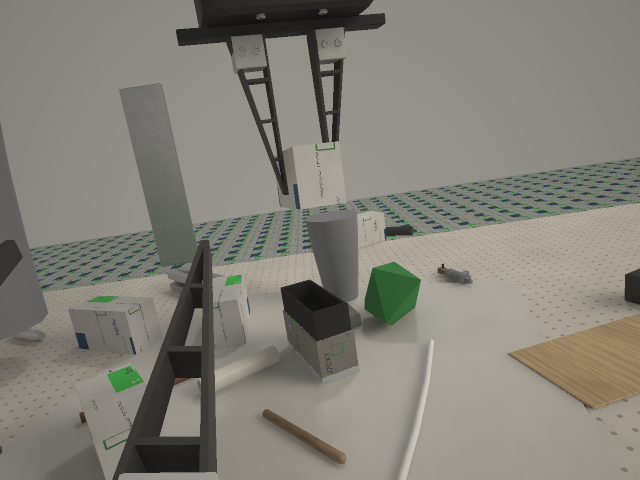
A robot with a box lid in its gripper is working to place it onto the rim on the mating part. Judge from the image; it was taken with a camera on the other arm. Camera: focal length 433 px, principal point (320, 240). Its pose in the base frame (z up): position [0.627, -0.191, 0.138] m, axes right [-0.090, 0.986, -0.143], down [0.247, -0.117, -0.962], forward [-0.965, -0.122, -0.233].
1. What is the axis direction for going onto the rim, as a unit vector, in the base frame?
[0.00, 0.00, -1.00]

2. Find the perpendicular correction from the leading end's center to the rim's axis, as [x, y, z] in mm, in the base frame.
[18.4, -5.0, 0.0]

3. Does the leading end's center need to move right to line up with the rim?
No

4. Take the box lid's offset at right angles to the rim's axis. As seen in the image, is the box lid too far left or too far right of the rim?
Too far right

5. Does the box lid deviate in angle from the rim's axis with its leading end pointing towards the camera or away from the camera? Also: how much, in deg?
Towards, 6°

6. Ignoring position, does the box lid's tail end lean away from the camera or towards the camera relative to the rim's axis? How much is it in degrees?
Away, 6°

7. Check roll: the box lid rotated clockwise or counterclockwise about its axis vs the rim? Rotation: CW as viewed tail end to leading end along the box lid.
Clockwise

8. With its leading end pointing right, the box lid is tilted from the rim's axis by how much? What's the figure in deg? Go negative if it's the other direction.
-1

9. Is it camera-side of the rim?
No.

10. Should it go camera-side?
Yes.

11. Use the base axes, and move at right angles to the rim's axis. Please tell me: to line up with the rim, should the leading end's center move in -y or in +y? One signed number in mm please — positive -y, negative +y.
5.0

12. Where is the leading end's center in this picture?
(310, 205)

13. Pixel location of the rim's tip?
(311, 295)

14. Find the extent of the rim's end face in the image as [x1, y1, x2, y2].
[280, 279, 347, 314]

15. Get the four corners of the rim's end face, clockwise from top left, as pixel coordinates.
(280, 287), (310, 279), (347, 303), (312, 314)

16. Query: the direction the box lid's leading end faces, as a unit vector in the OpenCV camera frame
[0.13, 0.98, 0.13]

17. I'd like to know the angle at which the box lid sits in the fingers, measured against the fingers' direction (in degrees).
6°

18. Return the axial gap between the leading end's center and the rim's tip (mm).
52.6 mm

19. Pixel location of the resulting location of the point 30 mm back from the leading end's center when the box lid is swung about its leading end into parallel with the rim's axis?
(302, 157)

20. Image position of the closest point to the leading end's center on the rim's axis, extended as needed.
(298, 211)

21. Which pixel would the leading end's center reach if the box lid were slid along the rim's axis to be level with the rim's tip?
(321, 283)
